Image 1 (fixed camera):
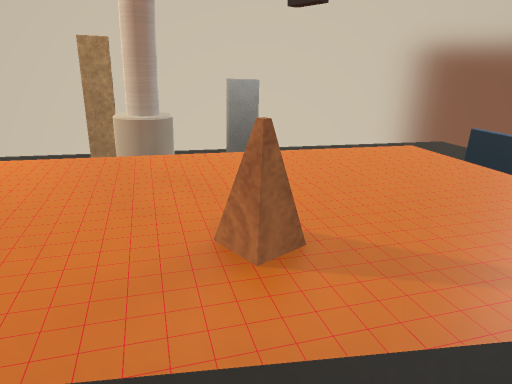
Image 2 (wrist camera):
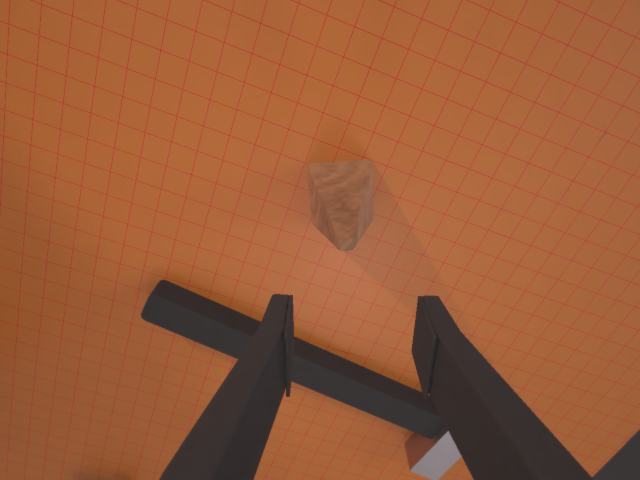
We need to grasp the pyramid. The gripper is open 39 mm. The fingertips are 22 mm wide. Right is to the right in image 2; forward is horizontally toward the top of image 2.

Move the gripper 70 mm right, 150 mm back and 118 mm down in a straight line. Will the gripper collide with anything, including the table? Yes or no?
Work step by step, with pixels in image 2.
Path of the gripper's tip: (354, 323) to (433, 394)
Height above the table: 123 mm to 5 mm
After 182 mm, a finger hits the hammer at (398, 399).
Answer: Yes
